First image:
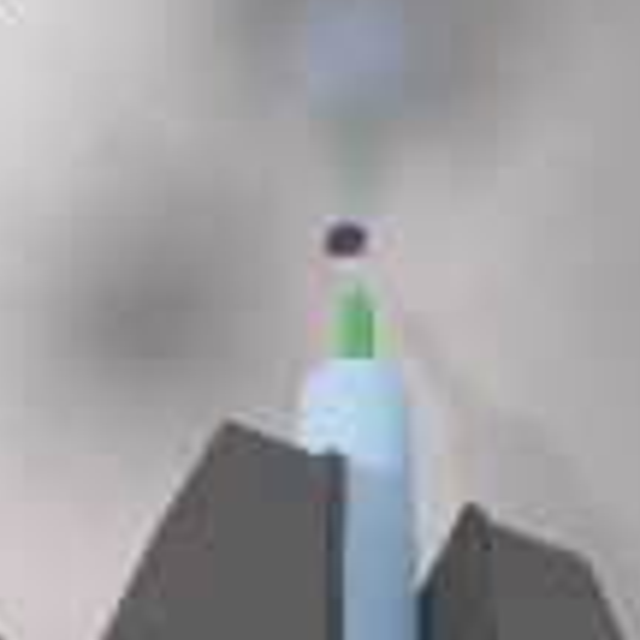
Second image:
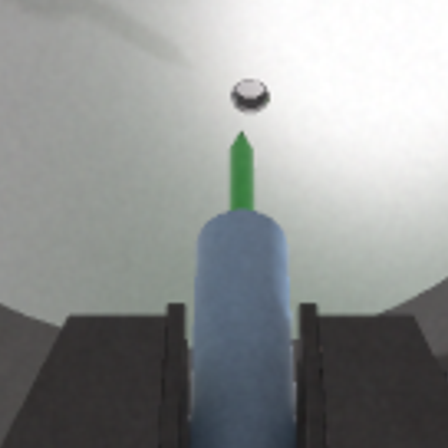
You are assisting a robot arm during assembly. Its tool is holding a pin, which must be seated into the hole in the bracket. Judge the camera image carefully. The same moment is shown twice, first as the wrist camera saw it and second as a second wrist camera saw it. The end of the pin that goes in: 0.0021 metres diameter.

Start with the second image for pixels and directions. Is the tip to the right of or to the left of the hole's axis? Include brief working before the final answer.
Tip at (241, 132), hole at (250, 96)
Gap along the axis ≈ 6.0 mm
Pushed straight in, it lands at (241, 96)
Its miss has a component of 9.4 px to the left
Scale that way ≈ 11.39 px/mm
Offset = 9.4 / 11.39 = 0.8 mm
Answer: Left
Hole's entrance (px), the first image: (346, 244)
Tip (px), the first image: (357, 288)
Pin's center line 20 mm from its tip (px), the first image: (355, 437)
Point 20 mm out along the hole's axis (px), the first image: (343, 383)
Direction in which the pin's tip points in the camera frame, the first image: [0.03, -0.47, 0.88]
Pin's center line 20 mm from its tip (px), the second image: (242, 275)
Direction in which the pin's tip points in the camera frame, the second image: [-0.07, -0.66, 0.75]
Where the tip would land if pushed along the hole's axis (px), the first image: (357, 249)
